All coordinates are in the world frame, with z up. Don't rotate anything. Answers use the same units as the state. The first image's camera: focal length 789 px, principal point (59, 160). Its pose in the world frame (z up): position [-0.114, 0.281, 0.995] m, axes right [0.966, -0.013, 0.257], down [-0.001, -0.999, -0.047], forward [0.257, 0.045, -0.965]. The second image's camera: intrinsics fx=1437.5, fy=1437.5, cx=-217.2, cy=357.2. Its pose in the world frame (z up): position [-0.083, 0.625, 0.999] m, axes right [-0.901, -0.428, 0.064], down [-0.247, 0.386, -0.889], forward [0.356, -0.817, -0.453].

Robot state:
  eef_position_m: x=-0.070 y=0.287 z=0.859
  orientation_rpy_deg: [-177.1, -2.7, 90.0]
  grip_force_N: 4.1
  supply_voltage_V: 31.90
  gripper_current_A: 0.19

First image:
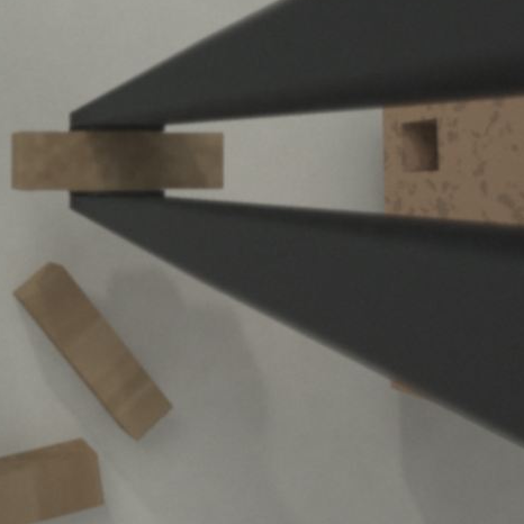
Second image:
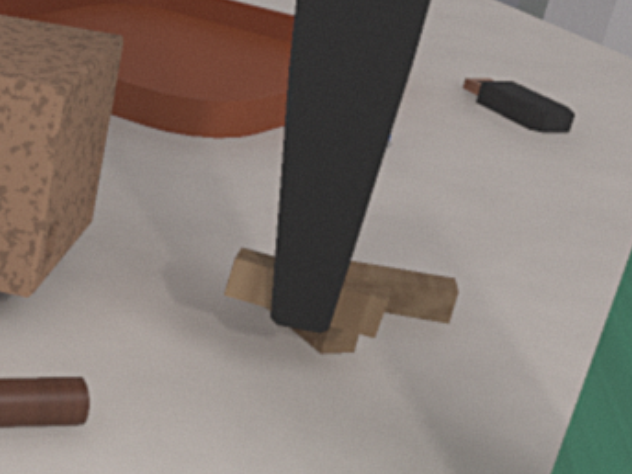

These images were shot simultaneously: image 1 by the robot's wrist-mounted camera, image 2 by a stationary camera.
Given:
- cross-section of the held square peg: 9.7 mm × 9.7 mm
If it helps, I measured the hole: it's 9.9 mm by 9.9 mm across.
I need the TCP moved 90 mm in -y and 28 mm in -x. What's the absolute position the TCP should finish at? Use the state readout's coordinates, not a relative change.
x=-0.098 y=0.197 z=0.859
